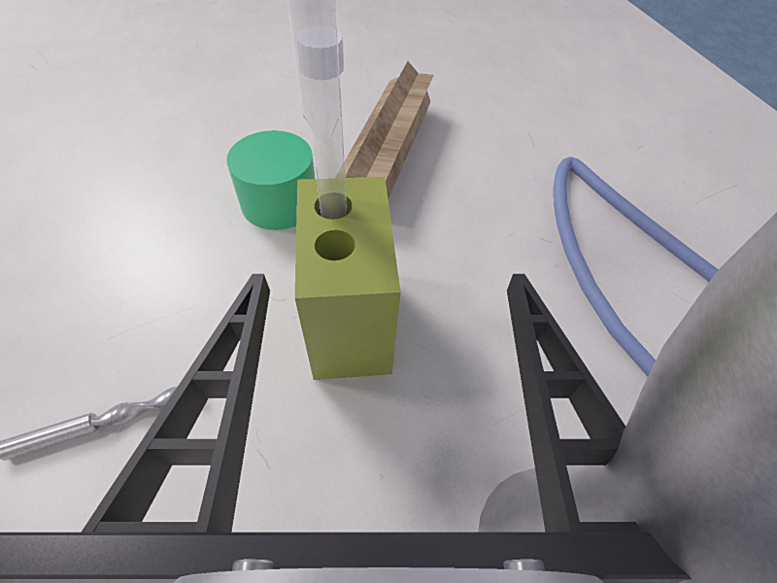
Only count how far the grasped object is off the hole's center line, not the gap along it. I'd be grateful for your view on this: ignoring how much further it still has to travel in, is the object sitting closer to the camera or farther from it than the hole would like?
closer
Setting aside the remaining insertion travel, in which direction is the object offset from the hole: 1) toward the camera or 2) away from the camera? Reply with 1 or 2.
1
